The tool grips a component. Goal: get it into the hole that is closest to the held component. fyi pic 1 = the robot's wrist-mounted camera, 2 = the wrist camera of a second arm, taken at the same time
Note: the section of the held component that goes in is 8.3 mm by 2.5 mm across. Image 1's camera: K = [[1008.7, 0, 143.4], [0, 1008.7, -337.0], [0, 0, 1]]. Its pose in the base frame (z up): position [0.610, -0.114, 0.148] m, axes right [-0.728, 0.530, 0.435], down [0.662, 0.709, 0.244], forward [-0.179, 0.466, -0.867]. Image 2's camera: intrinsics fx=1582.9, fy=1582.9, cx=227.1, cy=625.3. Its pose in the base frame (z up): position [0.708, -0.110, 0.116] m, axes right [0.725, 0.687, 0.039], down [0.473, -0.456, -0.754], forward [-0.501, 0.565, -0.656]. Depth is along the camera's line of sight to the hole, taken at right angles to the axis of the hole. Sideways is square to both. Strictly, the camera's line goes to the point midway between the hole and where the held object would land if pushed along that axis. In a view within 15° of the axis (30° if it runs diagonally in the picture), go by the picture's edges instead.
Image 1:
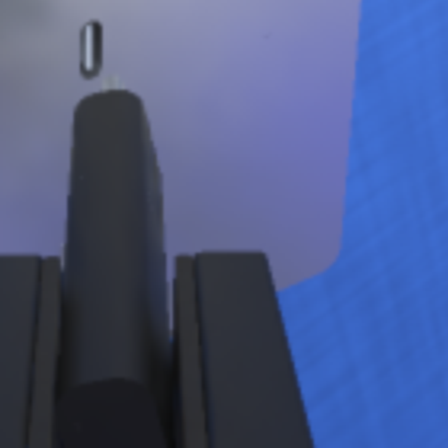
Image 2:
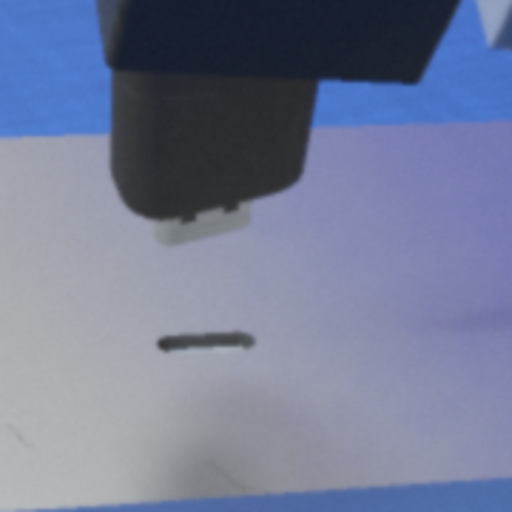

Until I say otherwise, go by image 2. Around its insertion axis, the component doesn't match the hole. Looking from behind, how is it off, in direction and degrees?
Counter-clockwise by 12°

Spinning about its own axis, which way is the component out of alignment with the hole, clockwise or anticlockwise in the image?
It's out anticlockwise.

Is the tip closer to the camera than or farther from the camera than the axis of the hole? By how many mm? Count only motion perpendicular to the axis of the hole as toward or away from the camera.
closer, 1.6 mm

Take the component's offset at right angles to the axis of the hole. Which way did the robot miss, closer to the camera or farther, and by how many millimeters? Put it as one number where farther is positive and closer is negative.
-1.6 mm

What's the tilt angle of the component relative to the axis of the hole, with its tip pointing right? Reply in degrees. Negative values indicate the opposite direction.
-2

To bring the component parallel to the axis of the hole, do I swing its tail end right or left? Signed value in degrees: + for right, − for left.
-2

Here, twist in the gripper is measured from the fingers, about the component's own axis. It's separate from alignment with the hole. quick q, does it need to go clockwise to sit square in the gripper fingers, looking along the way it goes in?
yes

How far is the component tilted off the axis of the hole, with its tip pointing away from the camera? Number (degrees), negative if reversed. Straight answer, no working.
24

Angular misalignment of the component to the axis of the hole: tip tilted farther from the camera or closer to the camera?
farther
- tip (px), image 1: [118, 103]
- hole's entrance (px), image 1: [91, 50]
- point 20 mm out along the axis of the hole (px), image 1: [160, 152]
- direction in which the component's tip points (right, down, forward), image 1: [-0.02, -0.24, 0.97]
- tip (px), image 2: [202, 228]
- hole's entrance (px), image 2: [206, 342]
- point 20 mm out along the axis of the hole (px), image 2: [214, 124]
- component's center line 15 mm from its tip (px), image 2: [214, 98]
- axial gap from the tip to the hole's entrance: 11.8 mm
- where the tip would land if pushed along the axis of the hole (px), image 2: [198, 351]
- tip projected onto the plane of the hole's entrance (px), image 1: [80, 46]

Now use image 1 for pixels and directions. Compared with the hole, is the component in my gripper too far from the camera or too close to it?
It's too close to the camera.
